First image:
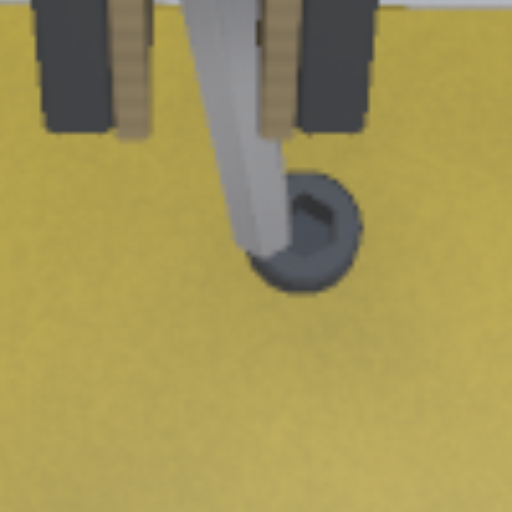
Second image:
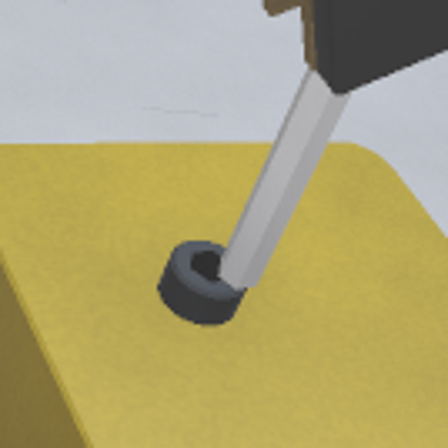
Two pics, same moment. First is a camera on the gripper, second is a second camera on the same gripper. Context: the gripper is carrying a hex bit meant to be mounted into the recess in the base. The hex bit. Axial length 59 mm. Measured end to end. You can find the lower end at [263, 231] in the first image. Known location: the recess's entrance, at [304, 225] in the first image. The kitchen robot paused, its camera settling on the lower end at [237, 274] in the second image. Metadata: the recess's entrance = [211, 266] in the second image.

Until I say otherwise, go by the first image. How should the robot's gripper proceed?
Tilt the hex bit's top 5 degrees right and 6 degrees down in the image, pivoting on its lower end. Shift the hex bit 3 mm right and 1 mm up in the image. Then slide it straight in.
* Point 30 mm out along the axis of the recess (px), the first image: [334, 99]
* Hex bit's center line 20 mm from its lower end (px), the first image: [244, 123]
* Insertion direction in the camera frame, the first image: [0.00, 0.16, 0.99]
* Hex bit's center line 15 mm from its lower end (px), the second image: [287, 170]
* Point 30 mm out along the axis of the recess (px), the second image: [326, 21]
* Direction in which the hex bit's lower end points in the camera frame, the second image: [-0.38, 0.66, 0.65]
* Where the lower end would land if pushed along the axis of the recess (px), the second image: [231, 286]
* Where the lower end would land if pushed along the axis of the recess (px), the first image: [262, 236]
